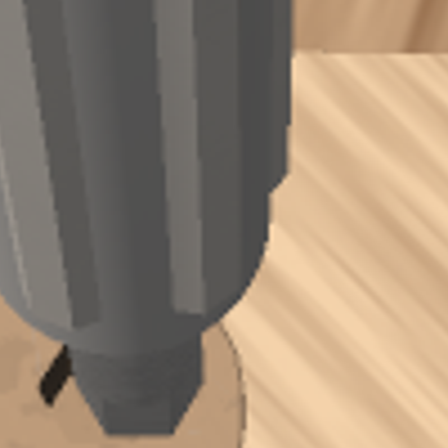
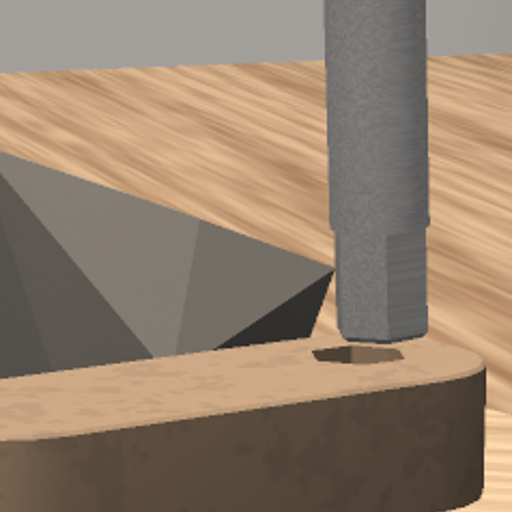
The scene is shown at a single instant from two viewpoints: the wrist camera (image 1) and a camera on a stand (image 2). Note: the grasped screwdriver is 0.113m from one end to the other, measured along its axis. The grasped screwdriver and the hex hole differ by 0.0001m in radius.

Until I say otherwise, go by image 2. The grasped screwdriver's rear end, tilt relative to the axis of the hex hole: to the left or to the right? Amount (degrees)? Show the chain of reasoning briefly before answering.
Leading end at (382, 335)
20 mm back along its center line: (377, 114)
If it were straight, that would be at (385, 113)
The difference has a component of 8.7 px to the left
At about 11.32 px/mm, that's 8.7 / 11.32 = 0.8 mm
Its rear end leans asin(0.8 / 20) = 2° that way, so its leading end points to the right
=> 2 degrees left
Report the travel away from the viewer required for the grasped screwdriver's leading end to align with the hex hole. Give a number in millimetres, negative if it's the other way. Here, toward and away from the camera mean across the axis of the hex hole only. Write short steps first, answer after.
Image 2: leading end at (382, 335), hex hole at (358, 354)
Image 1: leading end at (139, 384), hex hole at (102, 388)
Let g be the gap along the axis, d the offset away from image 2's camera, and s the offset to the right in image 2
s ≈ 2.1 mm
In image 2 it looks 1.8 mm out along the axis: 0.98 g + 0.2 d = 1.8
In image 1 it looks 0.4 mm out along the axis: 0.28 g + 0.79 d - 0.55 s = 0.4
Solving: g = 1.5 mm, d = 1.4 mm
=> -1.4
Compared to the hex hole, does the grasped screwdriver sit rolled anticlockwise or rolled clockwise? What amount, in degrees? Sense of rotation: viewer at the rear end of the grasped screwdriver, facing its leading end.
0 degrees
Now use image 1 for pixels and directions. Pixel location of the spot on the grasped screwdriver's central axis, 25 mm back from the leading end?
(128, 272)
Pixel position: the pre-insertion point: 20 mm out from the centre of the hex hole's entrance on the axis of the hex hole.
(105, 300)
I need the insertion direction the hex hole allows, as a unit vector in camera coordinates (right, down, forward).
[0.01, 0.34, 0.94]
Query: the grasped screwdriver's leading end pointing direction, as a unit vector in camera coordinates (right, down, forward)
[0.06, 0.34, 0.94]
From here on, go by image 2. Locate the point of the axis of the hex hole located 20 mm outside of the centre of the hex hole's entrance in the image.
(361, 133)
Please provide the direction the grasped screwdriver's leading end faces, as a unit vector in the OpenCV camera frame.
[0.05, 0.95, 0.30]
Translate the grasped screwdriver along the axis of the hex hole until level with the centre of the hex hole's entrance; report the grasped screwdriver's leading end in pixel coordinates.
(381, 352)
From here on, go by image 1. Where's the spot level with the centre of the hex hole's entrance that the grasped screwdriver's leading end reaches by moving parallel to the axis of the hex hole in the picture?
(139, 391)
